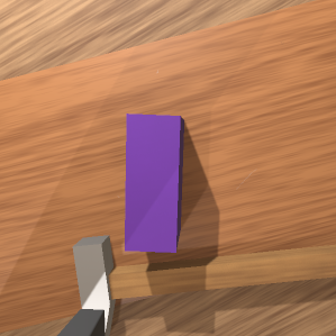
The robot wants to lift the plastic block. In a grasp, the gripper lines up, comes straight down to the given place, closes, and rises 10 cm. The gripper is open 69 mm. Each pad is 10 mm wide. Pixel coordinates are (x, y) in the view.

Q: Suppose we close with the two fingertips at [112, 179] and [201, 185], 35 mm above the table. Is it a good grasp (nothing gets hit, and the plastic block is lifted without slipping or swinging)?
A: Yes.
